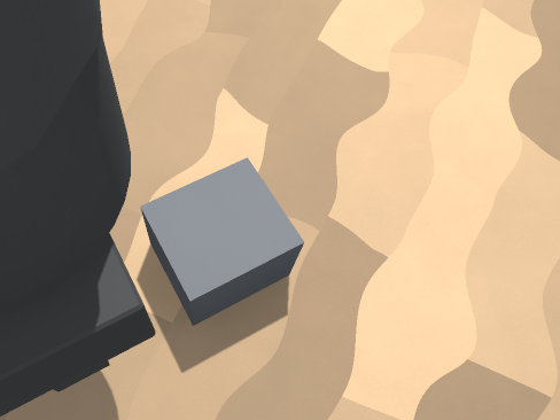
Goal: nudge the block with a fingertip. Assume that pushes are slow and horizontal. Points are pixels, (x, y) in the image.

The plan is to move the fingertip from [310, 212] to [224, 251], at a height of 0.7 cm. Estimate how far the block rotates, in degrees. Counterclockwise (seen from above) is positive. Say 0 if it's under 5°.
0

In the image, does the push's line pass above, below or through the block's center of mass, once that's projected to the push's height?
Through it

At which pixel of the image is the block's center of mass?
[219, 243]

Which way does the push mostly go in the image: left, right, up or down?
left
